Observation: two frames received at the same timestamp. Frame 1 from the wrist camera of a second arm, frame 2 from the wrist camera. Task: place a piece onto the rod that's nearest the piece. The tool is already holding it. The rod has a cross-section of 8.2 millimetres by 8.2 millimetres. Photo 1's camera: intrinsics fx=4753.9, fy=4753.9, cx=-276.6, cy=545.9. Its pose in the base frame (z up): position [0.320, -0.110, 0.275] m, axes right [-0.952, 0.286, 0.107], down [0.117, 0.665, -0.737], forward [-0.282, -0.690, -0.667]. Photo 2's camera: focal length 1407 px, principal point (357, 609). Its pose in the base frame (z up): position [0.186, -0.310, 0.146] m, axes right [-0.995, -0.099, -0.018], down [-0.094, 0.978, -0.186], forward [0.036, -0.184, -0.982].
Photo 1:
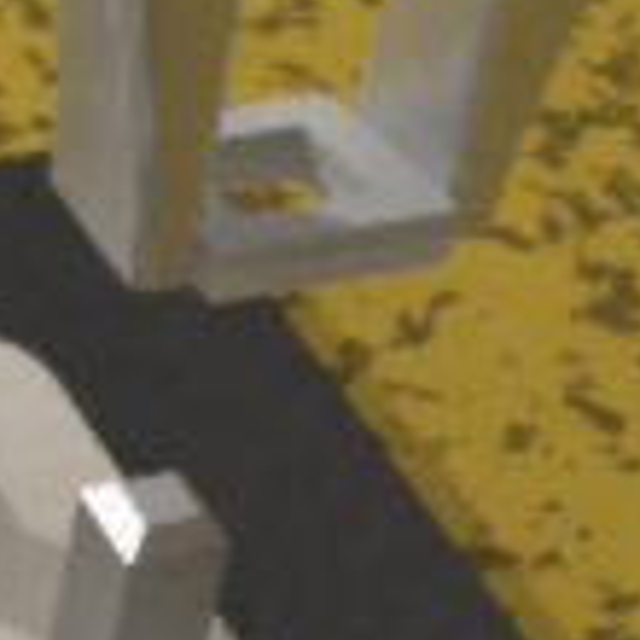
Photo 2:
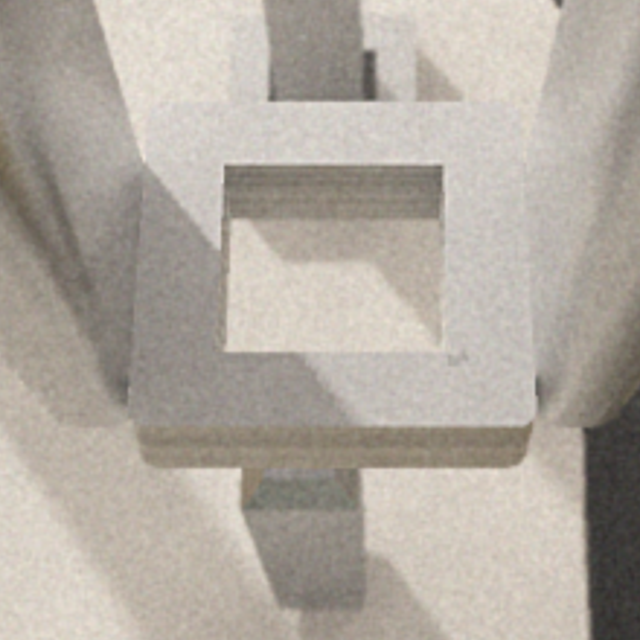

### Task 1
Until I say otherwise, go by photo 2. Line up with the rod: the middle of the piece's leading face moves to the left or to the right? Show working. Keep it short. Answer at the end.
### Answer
Bottom at (334, 306), rod at (298, 445)
Gap along the axis ≈ 24.9 mm
Pushed straight on, it lands at (346, 452)
Its miss has a component of 47.0 px to the right
Scale that way ≈ 14.73 px/mm
Offset = 47.0 / 14.73 = 3.2 mm
Answer: left
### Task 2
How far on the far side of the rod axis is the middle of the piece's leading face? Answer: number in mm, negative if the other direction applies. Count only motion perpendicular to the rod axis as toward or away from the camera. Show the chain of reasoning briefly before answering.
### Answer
Photo 2: bottom at (334, 306), rod at (298, 445)
Photo 1: bottom at (266, 224), rod at (159, 499)
Let g be the gap along the axis, d the offset away from photo 2's camera, and s the offset to the right in photo 2
s ≈ 3.2 mm
In photo 2 it looks 6.5 mm out along the axis: 0.3 g + 0.95 d - 0.05 s = 6.5
In photo 1 it looks 19.9 mm out along the axis: 0.76 g + 0.48 d + 0.44 s = 19.9
Solving: g = 24.9 mm, d = -0.8 mm
Answer: -0.8
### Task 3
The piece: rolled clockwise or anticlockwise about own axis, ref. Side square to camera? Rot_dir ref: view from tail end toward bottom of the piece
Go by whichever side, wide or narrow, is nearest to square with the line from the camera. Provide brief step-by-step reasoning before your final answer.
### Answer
Across its bottom, its midline runs from (150, 306) to (518, 306)
Square to the camera, that would run from (149, 311) to (518, 302)
So it's rolled about 2° clockwise
Answer: clockwise
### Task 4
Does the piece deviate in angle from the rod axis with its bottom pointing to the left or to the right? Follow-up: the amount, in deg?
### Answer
left, 3°
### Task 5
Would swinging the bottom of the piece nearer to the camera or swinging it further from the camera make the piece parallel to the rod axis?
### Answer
further
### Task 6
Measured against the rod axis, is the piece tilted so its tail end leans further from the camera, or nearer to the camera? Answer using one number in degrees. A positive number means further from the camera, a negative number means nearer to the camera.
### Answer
11
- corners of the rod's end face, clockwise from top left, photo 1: (116, 484), (173, 472), (202, 514), (144, 526)
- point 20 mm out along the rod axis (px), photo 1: (208, 282)
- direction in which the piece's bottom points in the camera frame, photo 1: [-0.05, 0.85, 0.52]
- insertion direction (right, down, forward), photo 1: [-0.11, 0.74, 0.67]
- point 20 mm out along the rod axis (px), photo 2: (276, 333)
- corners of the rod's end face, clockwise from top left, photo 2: (264, 412), (332, 412), (332, 478), (263, 478)
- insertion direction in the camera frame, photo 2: [0.02, 0.19, 0.98]
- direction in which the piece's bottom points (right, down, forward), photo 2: [0.00, 0.38, 0.93]
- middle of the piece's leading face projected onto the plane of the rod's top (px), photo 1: (203, 495)
